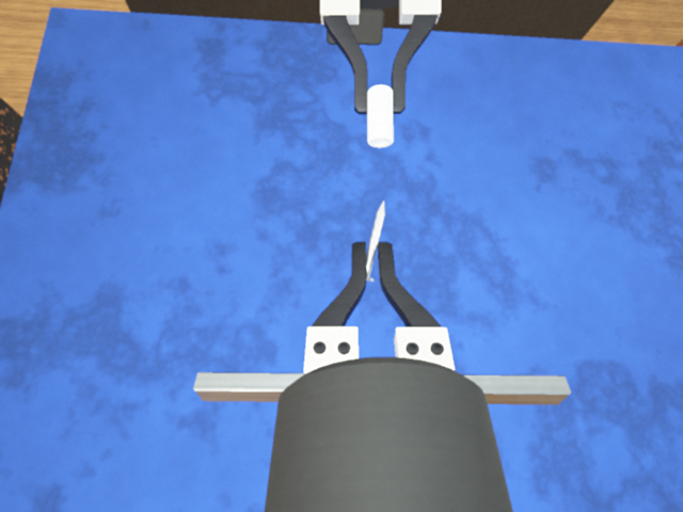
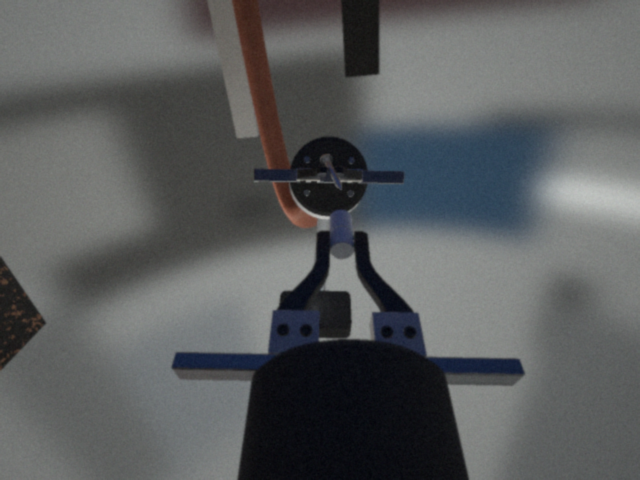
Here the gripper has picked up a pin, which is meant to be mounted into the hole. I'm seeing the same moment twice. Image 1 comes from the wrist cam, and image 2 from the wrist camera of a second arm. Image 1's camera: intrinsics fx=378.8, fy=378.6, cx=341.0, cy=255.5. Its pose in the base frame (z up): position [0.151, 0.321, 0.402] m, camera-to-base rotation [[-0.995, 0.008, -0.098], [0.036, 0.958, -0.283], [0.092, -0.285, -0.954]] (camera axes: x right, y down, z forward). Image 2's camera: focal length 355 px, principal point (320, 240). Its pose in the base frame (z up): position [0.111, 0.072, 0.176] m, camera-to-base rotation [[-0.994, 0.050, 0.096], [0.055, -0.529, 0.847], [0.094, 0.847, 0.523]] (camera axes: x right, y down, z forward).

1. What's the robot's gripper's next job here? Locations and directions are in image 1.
Tilt the pin's back end 14 deg to the right, pivoting on its tip. Move the pin 1.2 mm to the left. Then guide it straight in.
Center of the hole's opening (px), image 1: (380, 142)
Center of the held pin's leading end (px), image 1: (383, 201)
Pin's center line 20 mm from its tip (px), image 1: (372, 246)
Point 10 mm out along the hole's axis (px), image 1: (380, 164)
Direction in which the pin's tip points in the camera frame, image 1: [0.24, -0.96, 0.12]
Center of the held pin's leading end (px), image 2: (341, 189)
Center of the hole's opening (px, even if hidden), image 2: (340, 218)
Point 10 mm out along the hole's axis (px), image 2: (339, 206)
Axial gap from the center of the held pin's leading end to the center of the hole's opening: 26.5 mm
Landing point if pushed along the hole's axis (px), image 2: (342, 218)
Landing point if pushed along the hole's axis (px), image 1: (383, 142)
